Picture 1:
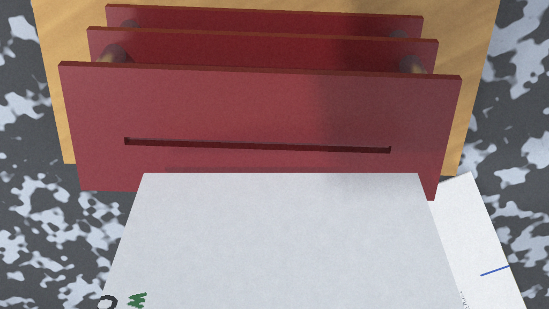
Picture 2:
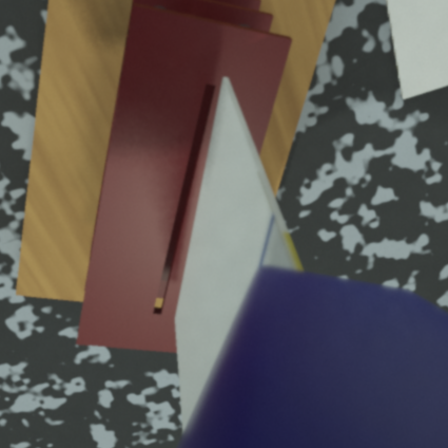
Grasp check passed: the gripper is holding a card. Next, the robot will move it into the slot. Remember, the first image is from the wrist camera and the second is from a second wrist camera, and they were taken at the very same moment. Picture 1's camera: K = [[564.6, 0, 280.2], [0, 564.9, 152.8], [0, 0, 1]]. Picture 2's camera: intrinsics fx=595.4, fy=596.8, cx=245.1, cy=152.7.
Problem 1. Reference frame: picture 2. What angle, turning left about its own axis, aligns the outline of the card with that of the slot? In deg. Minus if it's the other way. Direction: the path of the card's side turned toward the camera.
-2.3
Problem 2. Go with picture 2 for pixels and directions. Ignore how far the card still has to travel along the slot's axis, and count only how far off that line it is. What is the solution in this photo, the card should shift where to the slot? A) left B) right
A
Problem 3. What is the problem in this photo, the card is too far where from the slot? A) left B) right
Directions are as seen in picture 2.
B
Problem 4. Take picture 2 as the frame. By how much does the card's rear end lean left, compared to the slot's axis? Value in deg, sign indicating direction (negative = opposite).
-0.6
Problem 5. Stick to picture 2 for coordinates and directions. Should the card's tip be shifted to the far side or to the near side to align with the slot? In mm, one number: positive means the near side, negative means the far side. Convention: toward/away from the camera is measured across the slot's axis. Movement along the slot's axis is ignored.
-3.8
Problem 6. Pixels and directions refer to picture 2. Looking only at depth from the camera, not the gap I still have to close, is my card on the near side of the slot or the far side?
It's on the near side.
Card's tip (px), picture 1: (280, 173)
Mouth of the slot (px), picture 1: (258, 145)
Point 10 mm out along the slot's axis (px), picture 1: (256, 173)
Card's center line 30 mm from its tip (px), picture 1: (280, 287)
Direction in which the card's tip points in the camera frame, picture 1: [0.00, -0.55, 0.83]
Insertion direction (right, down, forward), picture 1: [0.00, -0.54, 0.84]
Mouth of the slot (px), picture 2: (181, 209)
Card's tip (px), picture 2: (198, 209)
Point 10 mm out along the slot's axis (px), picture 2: (184, 236)
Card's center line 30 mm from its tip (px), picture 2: (215, 314)
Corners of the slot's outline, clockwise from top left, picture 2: (205, 86), (215, 87), (161, 312), (153, 312)
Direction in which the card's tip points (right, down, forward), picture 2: [-0.15, -0.44, 0.89]
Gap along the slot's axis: 6.9 mm
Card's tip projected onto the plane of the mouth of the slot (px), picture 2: (196, 191)
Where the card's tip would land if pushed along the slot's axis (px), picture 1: (280, 154)
